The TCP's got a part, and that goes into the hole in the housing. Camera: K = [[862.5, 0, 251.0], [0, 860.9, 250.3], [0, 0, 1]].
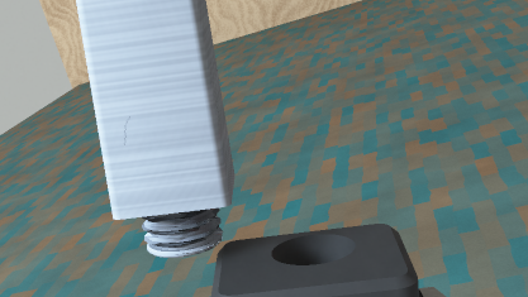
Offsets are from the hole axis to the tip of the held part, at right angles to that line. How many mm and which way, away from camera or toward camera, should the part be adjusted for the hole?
6.3 mm toward the camera.
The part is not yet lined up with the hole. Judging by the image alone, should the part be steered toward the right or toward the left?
Toward the right
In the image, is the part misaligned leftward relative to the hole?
Yes
